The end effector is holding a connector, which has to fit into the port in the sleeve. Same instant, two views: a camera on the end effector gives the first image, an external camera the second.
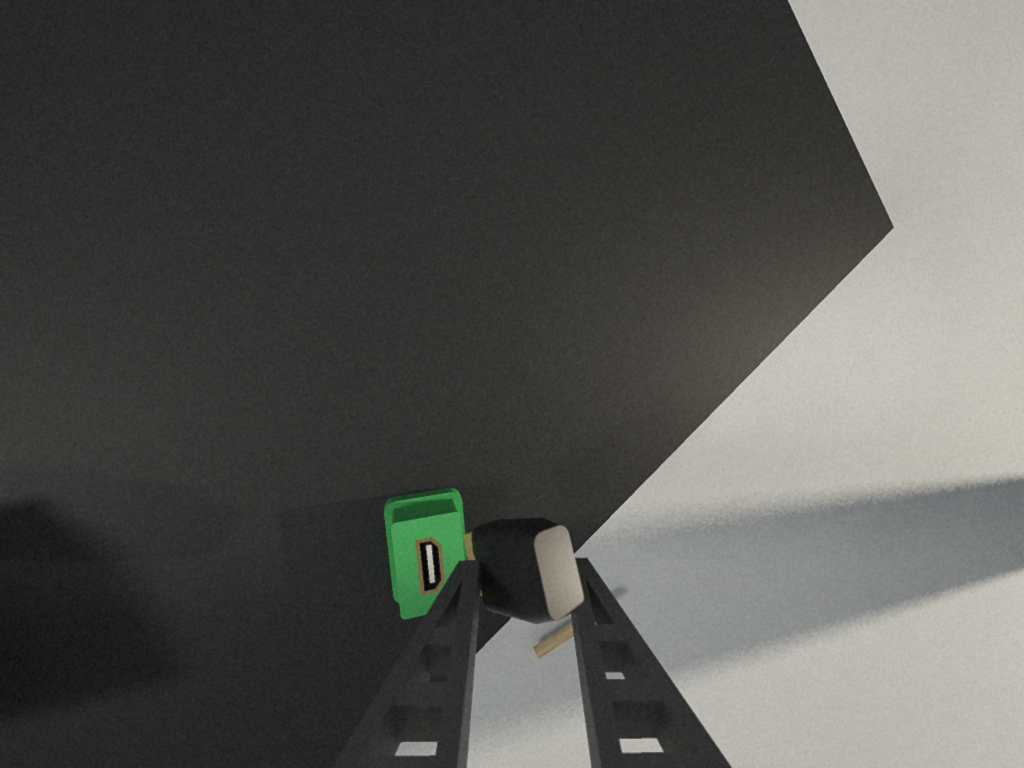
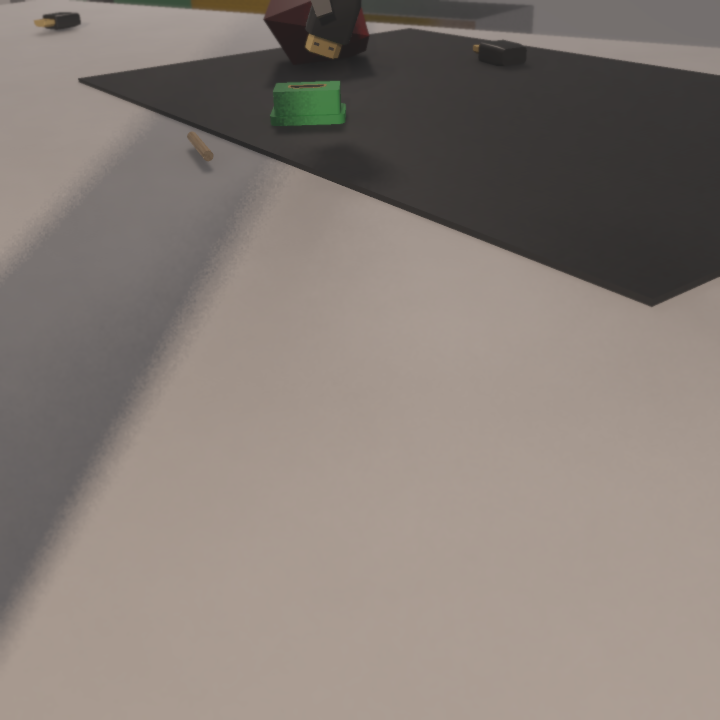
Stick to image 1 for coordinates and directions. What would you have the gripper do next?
Tilt the connector's tail end 24° to the left and 18° further from the camera, pivoting on its tip. Shift the connector 11 mm to the left and 6 mm further from the camera. Then slide it straight in.
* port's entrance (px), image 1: (430, 565)
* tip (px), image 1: (476, 560)
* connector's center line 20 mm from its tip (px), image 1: (523, 566)
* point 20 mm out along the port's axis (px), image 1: (437, 610)
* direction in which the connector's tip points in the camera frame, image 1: [-0.56, 0.28, 0.78]
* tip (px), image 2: (321, 52)
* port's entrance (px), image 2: (307, 86)
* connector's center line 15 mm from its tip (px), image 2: (331, 20)
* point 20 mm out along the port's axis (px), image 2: (304, 37)
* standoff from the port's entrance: 16 mm
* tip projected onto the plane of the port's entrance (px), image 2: (323, 90)
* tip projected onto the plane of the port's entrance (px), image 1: (465, 532)
